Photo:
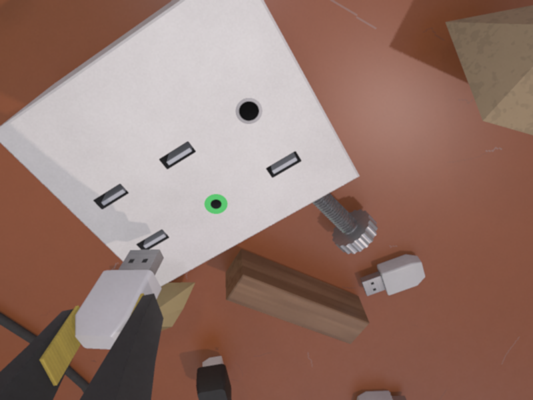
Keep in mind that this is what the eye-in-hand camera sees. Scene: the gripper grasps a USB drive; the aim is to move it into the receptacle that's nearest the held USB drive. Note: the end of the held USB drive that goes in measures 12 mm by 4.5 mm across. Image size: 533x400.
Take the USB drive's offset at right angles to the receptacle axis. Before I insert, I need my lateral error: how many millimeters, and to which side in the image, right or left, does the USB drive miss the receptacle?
0.9 mm, left

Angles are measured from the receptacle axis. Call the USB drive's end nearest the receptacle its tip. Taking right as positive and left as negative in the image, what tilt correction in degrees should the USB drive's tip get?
-12.4°

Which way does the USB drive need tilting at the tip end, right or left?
Left

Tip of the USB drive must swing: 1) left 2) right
1

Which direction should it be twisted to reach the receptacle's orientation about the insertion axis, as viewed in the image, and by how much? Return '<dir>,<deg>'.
counterclockwise,18.6

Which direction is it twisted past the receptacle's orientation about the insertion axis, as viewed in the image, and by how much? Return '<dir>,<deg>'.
clockwise,18.6

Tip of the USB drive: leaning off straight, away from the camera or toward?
Toward

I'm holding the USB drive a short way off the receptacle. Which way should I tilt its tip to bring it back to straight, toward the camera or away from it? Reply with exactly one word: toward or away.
away

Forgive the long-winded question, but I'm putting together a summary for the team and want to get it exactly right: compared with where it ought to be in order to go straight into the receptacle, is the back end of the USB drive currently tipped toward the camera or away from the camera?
Away

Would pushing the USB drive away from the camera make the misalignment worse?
No

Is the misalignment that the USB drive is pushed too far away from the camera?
No
